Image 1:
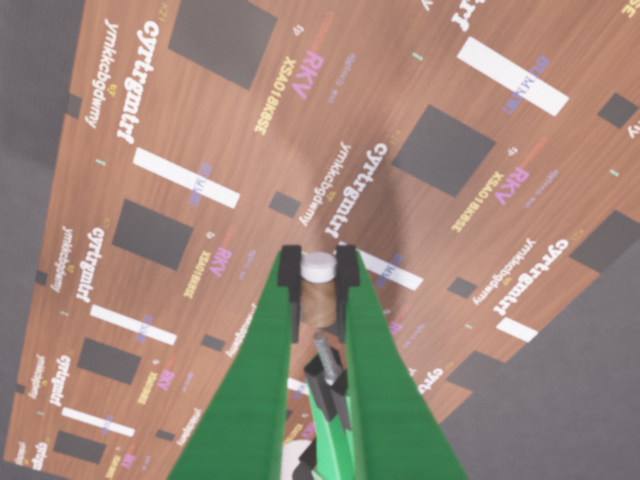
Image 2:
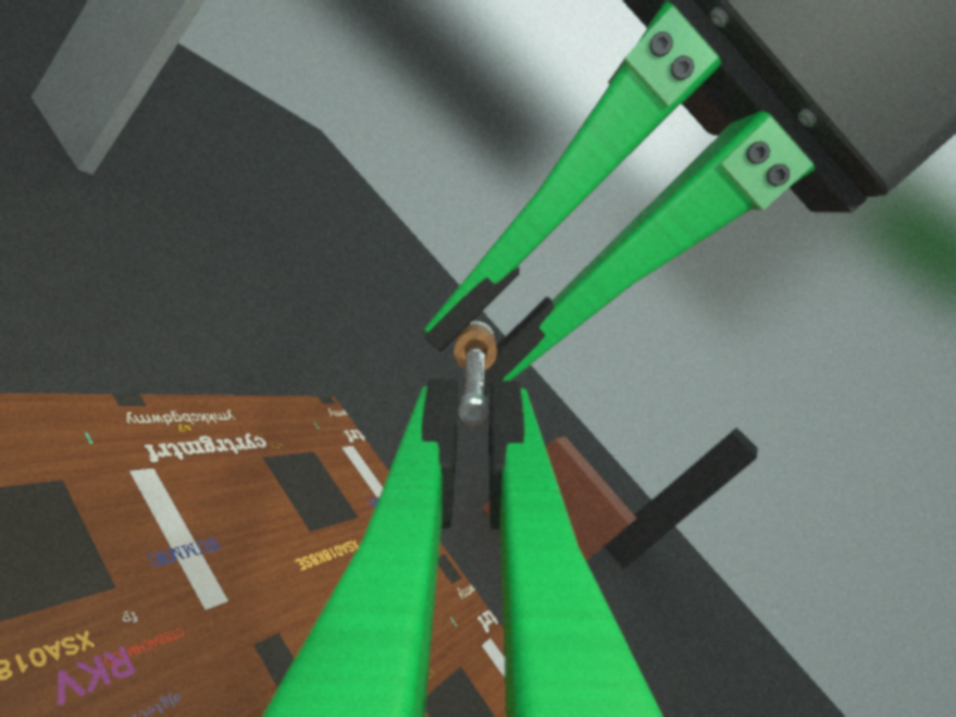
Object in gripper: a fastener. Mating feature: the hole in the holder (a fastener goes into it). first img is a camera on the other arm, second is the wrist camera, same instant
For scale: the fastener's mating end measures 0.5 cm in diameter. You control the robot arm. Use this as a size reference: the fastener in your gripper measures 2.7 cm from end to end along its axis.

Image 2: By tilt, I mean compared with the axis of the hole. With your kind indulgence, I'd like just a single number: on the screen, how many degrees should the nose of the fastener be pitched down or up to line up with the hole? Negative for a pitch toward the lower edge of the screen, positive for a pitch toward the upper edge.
-20°

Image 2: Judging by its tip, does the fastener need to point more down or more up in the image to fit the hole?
down

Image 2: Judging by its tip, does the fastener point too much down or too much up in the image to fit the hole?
up
